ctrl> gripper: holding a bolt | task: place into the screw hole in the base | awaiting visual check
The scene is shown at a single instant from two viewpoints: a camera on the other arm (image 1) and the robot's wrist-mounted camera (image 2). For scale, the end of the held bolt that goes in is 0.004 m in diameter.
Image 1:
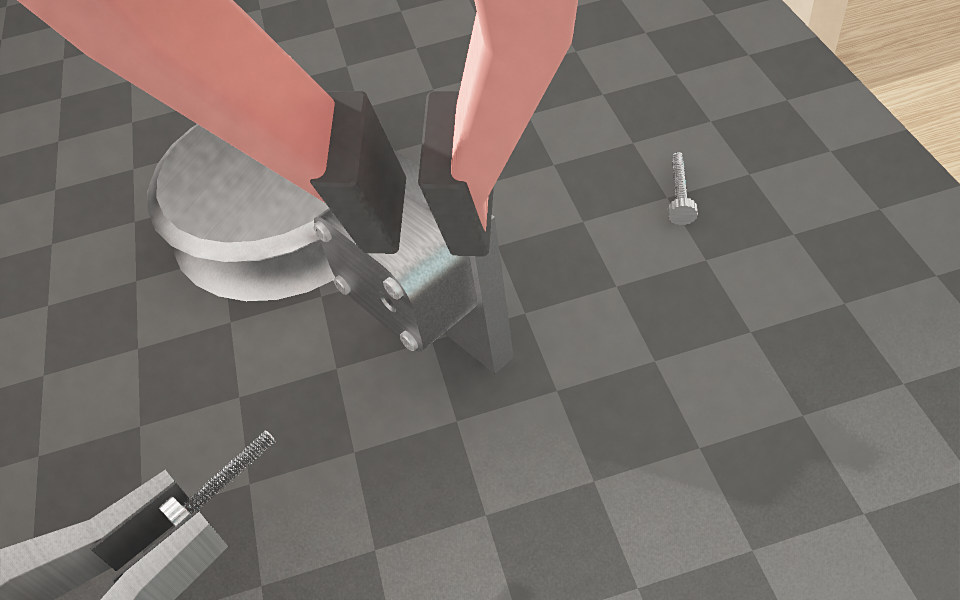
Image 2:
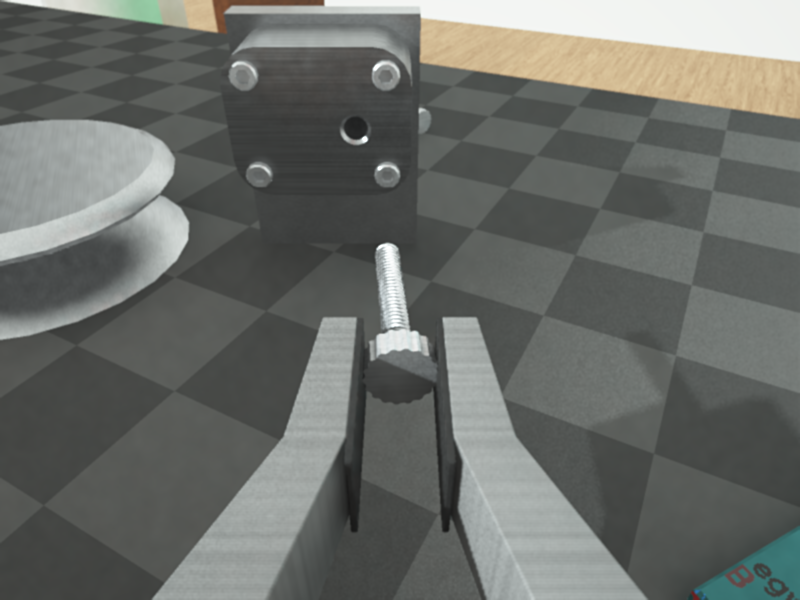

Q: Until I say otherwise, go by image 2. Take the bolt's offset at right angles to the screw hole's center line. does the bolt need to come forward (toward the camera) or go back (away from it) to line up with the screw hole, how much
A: forward, 3 mm
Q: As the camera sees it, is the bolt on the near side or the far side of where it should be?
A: the far side
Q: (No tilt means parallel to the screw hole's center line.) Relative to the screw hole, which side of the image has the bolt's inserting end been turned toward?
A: Left
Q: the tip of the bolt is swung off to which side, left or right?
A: left
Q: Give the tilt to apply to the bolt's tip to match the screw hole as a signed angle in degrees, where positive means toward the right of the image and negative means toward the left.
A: +4°
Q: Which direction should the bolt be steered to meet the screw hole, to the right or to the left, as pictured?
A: It should be steered to the left.
